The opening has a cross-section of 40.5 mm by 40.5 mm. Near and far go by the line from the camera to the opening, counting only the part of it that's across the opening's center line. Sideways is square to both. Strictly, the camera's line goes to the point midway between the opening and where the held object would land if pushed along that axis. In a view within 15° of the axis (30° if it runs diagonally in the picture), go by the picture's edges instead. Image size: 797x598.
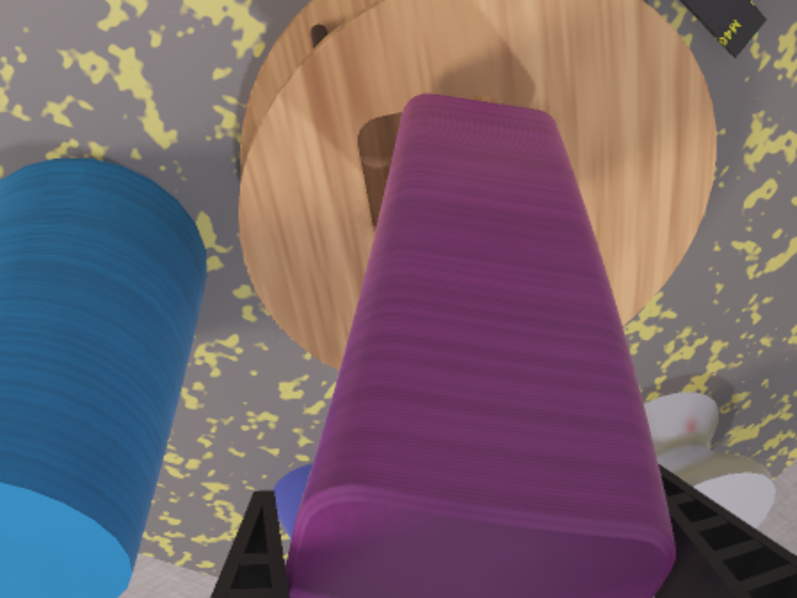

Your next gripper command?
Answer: Swing the grasped peg's back end 8° right and 14° farther from the camera, pivoting on its tip. Roll it 17° counterclockwise, as seen from its back end. Move the grasped peg 8.0 mm left and 4.7 mm farther from the camera. Then guide it straight in.

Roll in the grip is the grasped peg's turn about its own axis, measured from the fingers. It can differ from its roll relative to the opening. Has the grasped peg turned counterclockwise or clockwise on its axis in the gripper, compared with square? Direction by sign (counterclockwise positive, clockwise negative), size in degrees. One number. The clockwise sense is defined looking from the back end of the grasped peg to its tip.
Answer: -5

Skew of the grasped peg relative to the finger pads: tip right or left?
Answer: right

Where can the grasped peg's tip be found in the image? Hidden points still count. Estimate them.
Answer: x=471, y=175

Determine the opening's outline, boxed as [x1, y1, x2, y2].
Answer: [353, 89, 511, 243]

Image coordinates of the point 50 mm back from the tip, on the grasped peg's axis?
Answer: x=472, y=268

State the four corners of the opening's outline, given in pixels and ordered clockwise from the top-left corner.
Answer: x=353, y=122, x=500, y=89, x=511, y=214, x=376, y=243

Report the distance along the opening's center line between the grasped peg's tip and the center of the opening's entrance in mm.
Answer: 15.4 mm

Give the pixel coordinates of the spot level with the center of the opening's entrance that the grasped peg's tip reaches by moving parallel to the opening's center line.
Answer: x=458, y=145

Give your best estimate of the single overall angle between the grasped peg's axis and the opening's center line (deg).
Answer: 16°
